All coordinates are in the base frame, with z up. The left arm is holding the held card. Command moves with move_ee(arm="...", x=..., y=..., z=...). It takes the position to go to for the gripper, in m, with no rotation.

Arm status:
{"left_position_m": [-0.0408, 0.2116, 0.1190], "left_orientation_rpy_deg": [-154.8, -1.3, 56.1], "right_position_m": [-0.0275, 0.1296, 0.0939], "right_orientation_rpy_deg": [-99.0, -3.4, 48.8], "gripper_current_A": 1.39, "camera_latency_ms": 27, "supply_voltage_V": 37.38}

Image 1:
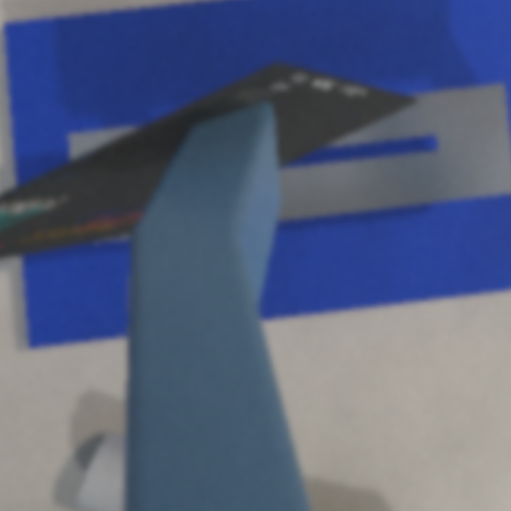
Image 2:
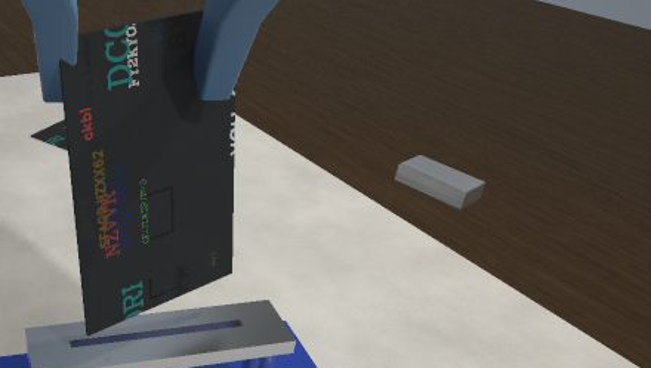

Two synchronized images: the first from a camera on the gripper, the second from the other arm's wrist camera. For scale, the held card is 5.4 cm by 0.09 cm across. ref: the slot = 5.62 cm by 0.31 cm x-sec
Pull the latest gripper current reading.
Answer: 1.39 A
